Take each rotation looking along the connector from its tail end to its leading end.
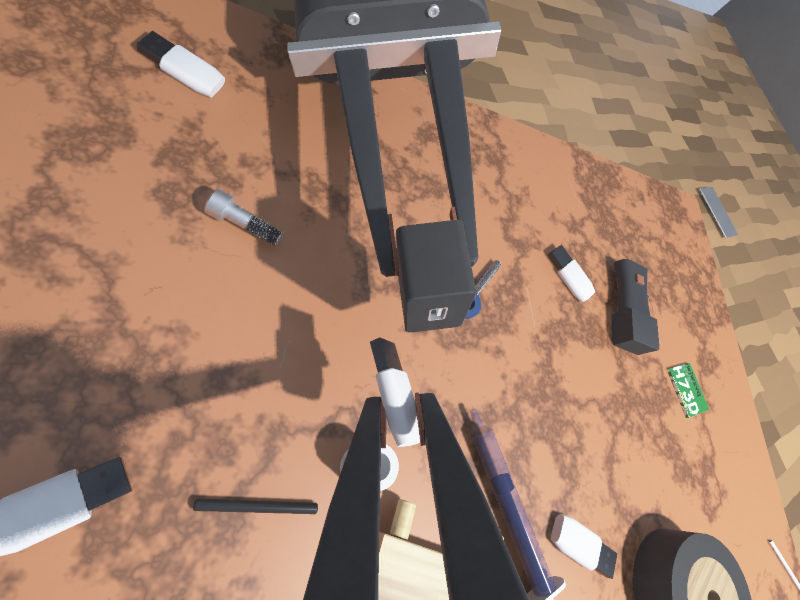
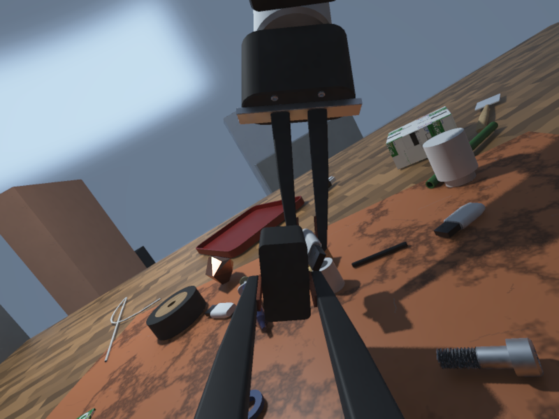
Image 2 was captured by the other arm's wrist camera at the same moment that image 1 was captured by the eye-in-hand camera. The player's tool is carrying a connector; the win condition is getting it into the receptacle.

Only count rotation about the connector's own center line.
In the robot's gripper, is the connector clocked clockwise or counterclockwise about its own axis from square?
Counterclockwise
